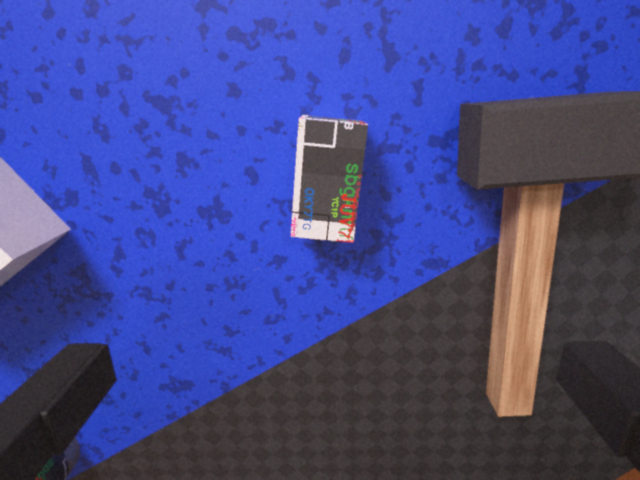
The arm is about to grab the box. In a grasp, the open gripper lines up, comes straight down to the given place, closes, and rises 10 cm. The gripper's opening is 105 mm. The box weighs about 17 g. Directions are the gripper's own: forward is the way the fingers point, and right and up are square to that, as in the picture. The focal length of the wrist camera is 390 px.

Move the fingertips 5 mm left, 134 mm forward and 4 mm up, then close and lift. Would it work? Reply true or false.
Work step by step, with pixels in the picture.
Open fingertips: [227, 200] and [416, 198]
Their height above the table: 20 mm
Way in: clear.
The fingers overlap it by 11 mm from their tips.
Width at the pads: 35 mm
Once gripped, the pads press on it about 5° from head-on.
Weight: about 17 g
Center of mass: [327, 177], 11 mm horizontally from the middle of where it's gripped
The pads can hold that.
Answer: true
